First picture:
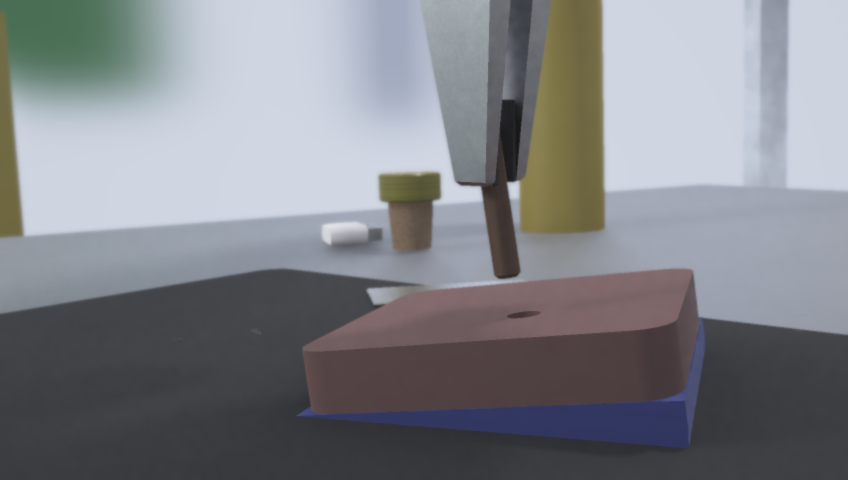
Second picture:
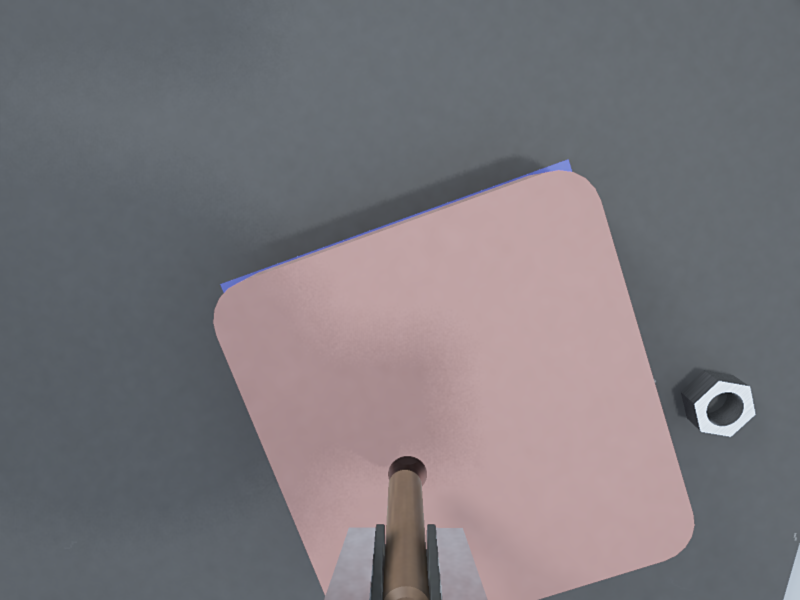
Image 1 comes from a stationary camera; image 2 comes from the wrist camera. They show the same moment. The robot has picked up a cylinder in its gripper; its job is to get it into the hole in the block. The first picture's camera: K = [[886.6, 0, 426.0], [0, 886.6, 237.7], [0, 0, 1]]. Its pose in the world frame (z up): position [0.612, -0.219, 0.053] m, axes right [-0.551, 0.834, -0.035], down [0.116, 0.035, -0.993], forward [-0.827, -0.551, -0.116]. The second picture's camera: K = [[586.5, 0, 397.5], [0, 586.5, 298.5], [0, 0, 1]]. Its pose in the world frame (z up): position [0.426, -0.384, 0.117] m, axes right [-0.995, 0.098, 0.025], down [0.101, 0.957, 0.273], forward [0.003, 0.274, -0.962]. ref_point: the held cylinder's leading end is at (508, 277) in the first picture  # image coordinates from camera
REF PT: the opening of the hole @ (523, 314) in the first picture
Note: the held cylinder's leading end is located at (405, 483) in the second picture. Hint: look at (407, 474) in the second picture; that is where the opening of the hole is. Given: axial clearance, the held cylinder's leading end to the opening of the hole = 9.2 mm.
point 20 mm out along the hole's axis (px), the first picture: (512, 231)
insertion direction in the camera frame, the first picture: [0.14, 0.99, 0.08]
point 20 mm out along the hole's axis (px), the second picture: (408, 527)
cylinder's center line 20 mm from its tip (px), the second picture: (405, 541)
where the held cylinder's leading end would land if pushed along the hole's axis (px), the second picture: (405, 462)
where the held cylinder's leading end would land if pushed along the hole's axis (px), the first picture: (513, 315)
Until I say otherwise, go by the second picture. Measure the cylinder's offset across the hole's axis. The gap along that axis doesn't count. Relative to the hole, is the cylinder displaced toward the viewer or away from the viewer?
Toward the viewer
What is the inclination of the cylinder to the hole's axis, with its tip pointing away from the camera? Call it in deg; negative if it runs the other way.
1
